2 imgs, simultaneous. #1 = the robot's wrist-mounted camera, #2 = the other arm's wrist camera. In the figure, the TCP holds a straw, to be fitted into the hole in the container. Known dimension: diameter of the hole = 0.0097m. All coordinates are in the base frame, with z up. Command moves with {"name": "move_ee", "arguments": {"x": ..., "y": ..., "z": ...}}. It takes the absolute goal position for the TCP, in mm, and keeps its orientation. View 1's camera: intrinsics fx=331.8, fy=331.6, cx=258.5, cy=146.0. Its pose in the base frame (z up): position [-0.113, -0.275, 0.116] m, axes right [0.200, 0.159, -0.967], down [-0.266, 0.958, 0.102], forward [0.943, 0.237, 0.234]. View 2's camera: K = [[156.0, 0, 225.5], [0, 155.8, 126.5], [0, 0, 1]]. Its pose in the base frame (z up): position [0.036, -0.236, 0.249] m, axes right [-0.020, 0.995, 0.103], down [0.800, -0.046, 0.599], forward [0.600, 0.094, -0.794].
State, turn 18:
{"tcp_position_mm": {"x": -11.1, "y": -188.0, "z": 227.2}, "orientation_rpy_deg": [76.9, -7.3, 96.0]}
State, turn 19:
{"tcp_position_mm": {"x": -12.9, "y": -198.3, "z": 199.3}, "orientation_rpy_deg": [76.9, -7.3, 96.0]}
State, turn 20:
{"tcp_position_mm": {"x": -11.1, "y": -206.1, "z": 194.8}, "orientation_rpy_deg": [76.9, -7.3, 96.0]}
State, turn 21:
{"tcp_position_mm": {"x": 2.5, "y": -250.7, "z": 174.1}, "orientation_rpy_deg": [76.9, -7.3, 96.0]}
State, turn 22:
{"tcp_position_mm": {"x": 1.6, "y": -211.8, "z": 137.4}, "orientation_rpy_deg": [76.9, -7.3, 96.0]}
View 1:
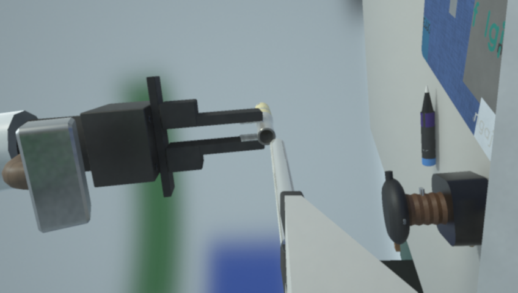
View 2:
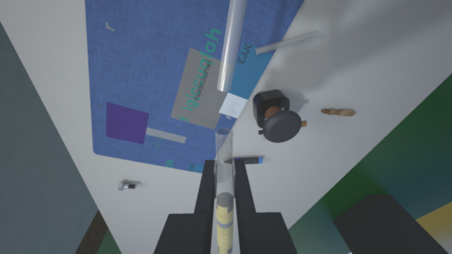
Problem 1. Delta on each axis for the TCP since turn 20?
{"x": 12.7, "y": -5.7, "z": -57.4}
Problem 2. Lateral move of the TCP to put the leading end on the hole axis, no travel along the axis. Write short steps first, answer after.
Now at {"x": 1.6, "y": -211.8, "z": 137.4}
Move by {"x": -1.2, "y": -0.2, "z": 5.5}
x: 1.6 - 1.2 = 0.4
y: -211.8 - 0.2 = -212.0
z: 137.4 + 5.5 = 142.9
Final answer: {"name": "move_ee", "arguments": {"x": 0.4, "y": -212.0, "z": 142.9}}
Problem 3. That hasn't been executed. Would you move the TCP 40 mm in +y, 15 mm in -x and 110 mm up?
{"name": "move_ee", "arguments": {"x": -13.4, "y": -171.8, "z": 247.4}}
